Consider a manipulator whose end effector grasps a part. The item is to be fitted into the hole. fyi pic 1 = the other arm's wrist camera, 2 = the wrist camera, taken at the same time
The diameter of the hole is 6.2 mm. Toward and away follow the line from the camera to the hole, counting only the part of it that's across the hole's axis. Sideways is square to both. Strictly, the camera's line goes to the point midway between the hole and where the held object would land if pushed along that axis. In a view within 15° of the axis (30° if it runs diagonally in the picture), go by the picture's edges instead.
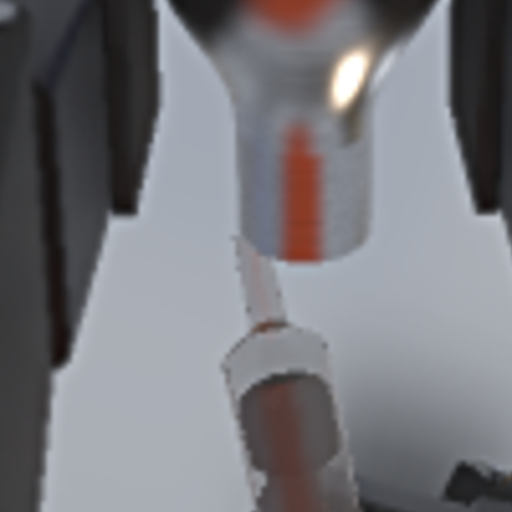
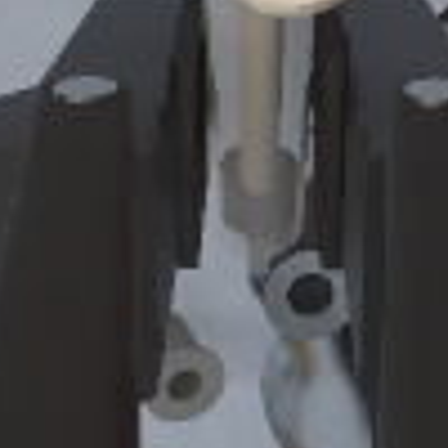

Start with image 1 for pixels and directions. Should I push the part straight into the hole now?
Not yet. Tilt the part's back end 9.4° left and 10.1° away from the camera, pivoting on its tip. Move the part 5 mm right and 4 mm toward the camera. Then push it straight in.
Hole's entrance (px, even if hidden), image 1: (305, 222)
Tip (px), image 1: (249, 234)
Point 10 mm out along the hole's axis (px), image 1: (306, 306)
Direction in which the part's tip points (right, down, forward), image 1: [-0.19, -0.94, -0.30]
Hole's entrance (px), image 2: (310, 294)
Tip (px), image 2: (257, 264)
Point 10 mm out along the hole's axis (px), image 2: (295, 259)
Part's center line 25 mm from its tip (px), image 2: (259, 176)
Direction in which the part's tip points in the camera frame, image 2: [0.01, 0.51, 0.86]
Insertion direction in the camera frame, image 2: [0.24, 0.55, 0.80]
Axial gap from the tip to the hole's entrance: 4 mm
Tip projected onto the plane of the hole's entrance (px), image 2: (264, 279)
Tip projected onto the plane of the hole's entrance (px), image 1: (248, 198)

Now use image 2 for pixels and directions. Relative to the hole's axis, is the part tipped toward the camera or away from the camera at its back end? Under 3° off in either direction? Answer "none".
Toward

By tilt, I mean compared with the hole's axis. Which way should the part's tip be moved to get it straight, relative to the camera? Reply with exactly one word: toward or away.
toward
